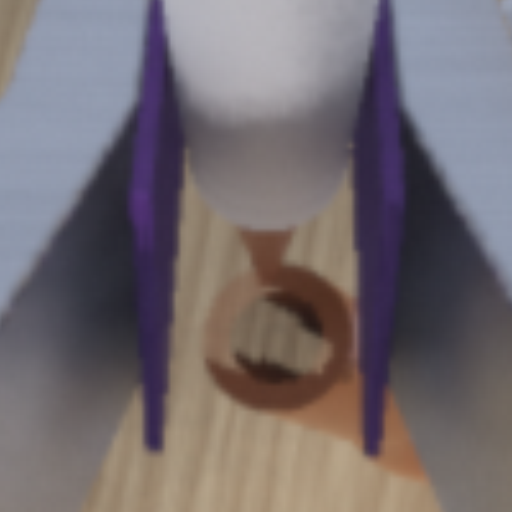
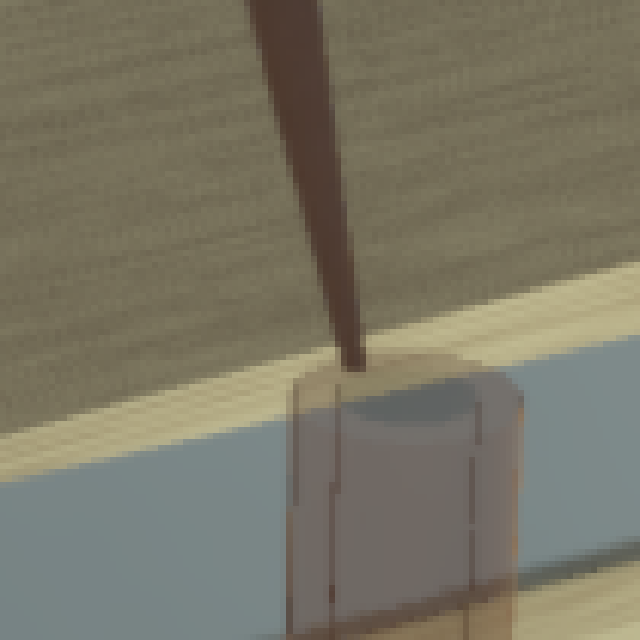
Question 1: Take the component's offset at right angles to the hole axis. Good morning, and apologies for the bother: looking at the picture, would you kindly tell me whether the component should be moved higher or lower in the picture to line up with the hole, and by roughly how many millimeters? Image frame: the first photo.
Lower, by 6.0 mm
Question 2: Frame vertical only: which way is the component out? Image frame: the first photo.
Toward the top
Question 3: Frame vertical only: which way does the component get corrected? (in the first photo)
Toward the bottom
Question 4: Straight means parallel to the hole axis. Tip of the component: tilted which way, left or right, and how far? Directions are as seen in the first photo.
16° to the left
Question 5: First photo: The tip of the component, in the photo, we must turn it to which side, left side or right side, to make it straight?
right
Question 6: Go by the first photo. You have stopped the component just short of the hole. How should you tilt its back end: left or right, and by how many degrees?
Left, 16°
